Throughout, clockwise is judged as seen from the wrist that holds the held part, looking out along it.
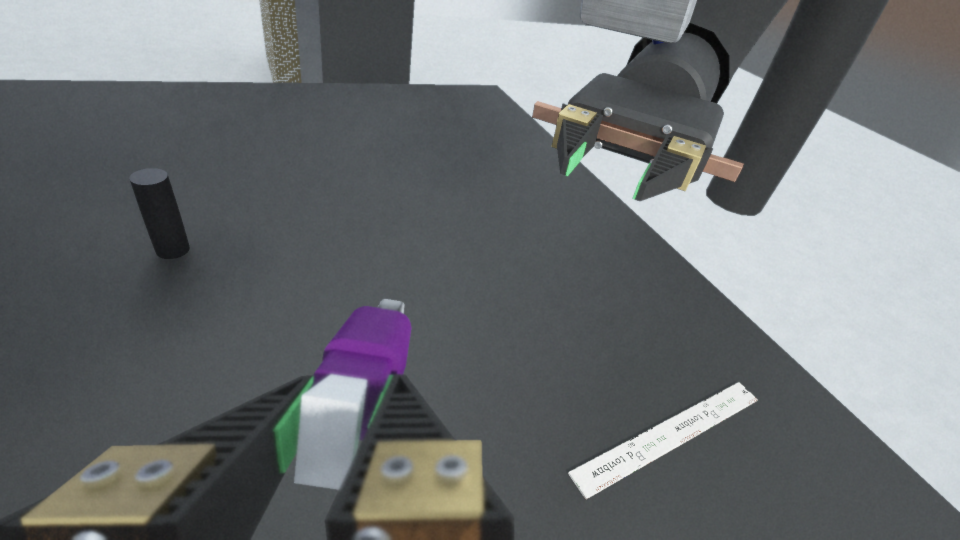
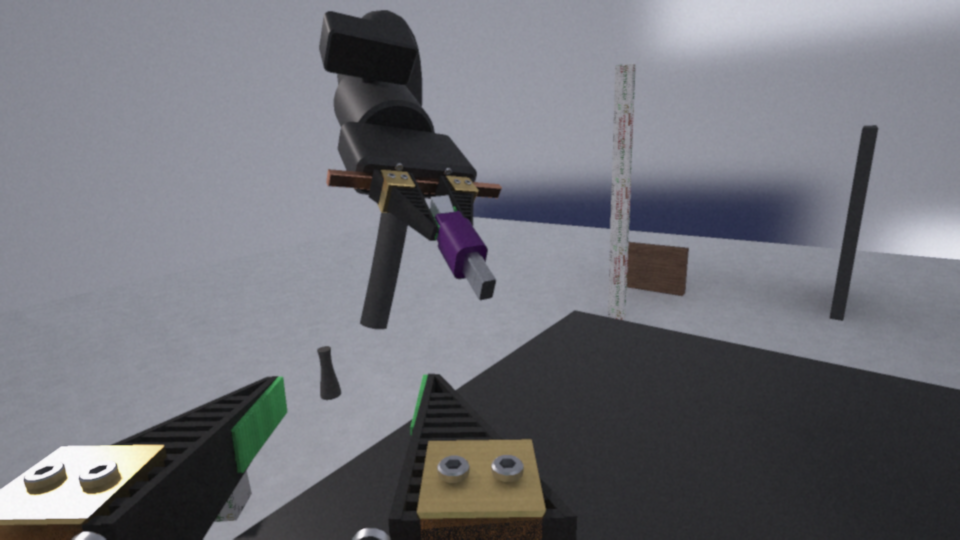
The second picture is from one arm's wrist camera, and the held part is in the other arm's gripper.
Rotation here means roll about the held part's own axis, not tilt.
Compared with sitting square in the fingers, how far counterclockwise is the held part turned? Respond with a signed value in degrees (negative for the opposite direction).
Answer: -10.8

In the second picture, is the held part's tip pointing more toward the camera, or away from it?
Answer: Toward

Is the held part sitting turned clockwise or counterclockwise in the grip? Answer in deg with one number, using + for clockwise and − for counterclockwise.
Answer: 10.8
